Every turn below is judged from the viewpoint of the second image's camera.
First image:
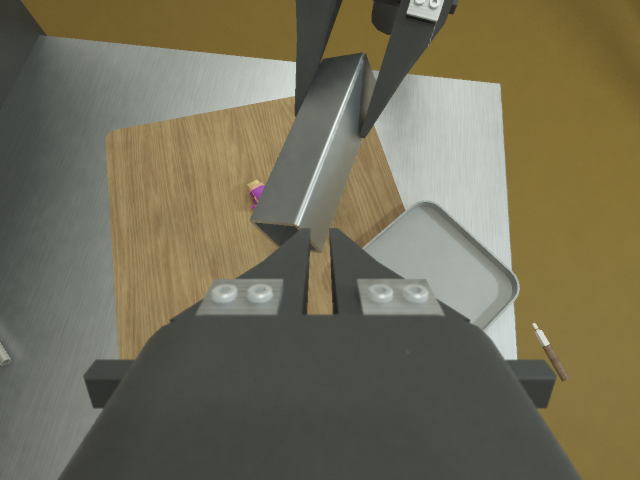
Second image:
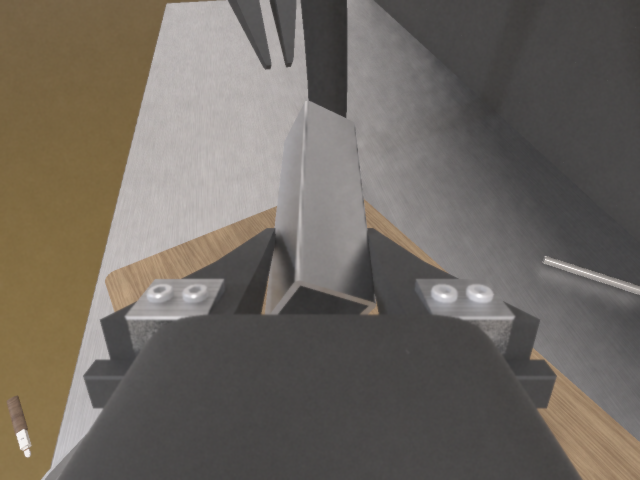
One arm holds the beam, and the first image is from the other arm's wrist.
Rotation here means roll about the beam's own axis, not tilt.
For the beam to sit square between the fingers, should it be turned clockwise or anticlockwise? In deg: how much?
Anticlockwise, 27°

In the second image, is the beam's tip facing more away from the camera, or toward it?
Away
